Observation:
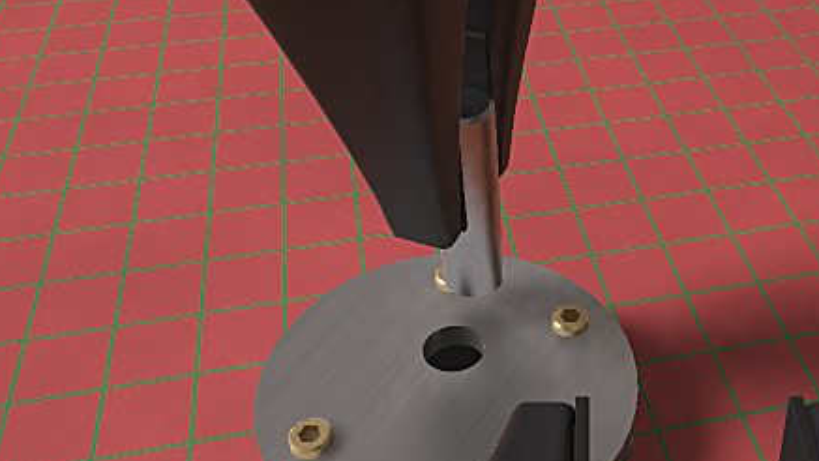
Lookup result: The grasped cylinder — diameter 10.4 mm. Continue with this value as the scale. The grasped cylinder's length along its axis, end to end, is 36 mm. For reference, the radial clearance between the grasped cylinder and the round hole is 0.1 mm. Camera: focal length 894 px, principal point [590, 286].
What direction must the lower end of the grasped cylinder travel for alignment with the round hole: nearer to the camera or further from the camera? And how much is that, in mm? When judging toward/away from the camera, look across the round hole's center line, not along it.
nearer, 10.2 mm

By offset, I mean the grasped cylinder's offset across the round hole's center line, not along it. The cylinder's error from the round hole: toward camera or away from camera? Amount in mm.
Away from camera, 10.2 mm.

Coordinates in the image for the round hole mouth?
[453, 348]

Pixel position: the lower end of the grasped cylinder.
[474, 279]

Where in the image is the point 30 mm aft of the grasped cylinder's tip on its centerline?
[462, 135]

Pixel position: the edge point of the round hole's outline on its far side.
[451, 325]

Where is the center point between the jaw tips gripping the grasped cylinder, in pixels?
[453, 201]

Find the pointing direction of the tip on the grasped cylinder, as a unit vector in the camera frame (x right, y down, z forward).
[-0.03, 0.72, 0.69]

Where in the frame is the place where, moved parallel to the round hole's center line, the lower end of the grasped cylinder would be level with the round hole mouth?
[476, 303]
